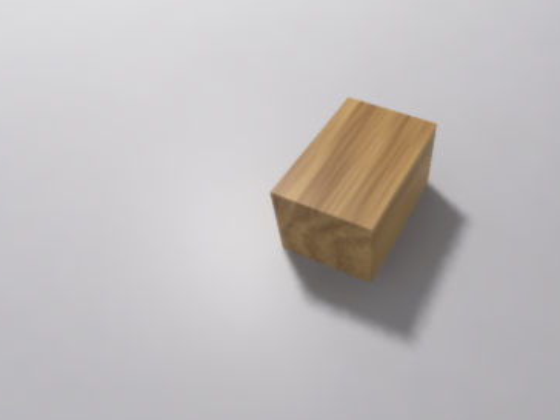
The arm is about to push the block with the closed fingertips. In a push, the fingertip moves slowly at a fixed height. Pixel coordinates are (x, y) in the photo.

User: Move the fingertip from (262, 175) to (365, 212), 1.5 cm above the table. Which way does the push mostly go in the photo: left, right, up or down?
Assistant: right

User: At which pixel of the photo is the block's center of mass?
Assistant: (359, 186)

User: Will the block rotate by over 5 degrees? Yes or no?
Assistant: Yes
